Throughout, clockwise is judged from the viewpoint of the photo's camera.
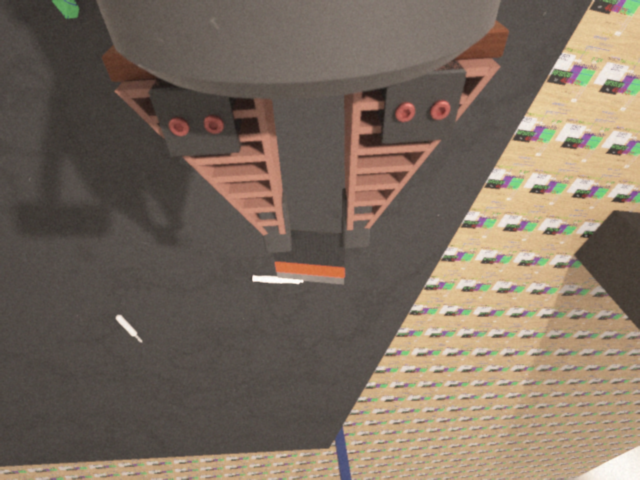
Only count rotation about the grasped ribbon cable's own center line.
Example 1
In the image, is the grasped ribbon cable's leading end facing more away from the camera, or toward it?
away

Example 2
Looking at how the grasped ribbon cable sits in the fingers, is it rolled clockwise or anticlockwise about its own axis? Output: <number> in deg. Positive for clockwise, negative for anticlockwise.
11

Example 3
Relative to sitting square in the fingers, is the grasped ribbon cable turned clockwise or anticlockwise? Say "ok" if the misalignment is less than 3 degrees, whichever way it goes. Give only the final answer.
clockwise
